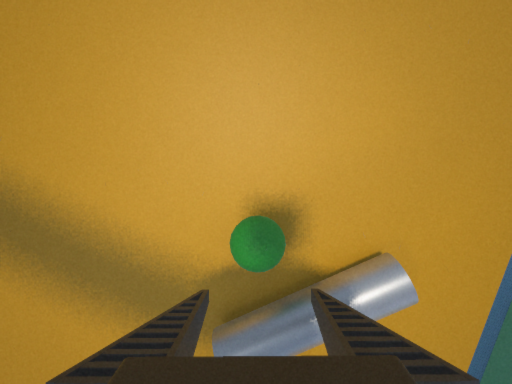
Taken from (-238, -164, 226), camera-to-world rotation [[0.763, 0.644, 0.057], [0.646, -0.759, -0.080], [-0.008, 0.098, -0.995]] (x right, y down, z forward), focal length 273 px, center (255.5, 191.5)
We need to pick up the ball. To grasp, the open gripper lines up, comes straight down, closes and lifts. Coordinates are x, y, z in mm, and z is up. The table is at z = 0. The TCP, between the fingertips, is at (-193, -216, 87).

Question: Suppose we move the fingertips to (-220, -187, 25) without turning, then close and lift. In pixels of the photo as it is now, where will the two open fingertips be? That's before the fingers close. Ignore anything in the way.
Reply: (220, 204) and (293, 203)

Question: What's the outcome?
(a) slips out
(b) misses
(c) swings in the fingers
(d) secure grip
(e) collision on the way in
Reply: b
